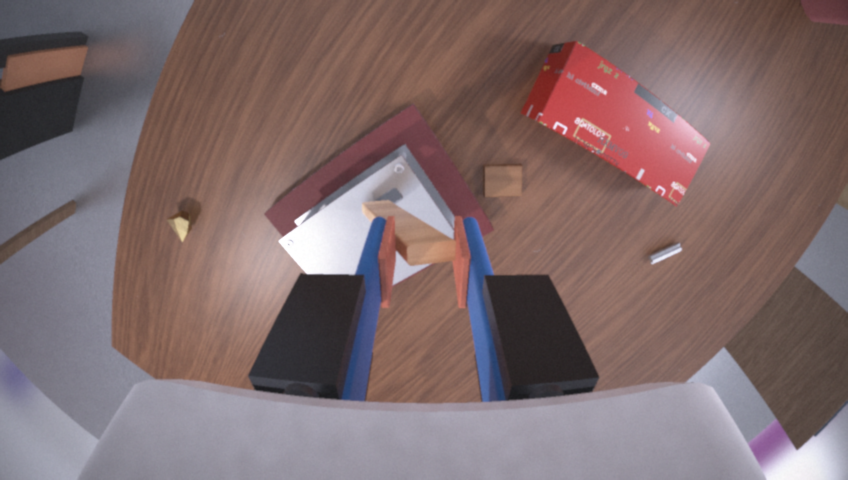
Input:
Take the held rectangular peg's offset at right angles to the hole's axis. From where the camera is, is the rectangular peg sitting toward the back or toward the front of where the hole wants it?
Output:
back
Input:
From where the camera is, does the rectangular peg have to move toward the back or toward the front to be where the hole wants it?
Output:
front
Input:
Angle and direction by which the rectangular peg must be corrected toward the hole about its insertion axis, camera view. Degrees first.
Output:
33° counterclockwise
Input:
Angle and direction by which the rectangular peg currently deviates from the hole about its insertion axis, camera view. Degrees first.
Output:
33° clockwise
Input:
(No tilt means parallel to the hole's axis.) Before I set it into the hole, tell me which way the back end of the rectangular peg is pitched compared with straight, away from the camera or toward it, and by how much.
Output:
Toward the camera by 18°
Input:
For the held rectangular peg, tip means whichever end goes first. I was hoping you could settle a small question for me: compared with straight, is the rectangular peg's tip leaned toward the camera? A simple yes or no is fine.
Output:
No
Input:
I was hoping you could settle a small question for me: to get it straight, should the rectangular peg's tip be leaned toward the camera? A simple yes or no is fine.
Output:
Yes
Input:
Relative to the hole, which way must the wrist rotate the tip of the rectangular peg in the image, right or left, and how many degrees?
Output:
Right, 13 degrees
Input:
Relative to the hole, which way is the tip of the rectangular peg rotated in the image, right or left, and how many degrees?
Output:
Left, 13 degrees
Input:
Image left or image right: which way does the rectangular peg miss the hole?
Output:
Image left
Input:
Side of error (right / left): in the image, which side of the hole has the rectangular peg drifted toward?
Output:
Left
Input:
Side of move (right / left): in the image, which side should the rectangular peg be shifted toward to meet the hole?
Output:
Right
